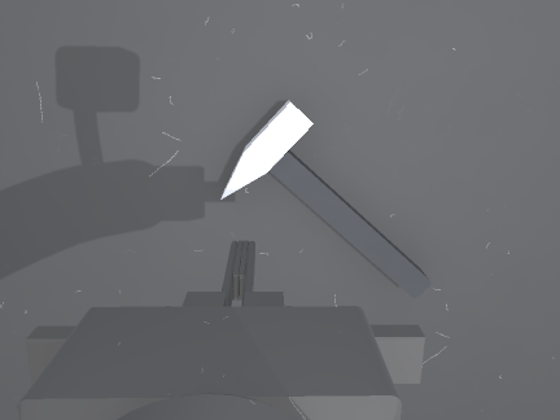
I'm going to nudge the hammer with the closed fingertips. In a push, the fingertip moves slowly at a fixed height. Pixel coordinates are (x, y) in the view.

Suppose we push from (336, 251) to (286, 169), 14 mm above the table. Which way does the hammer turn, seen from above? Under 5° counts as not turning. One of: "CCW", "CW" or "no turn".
CCW
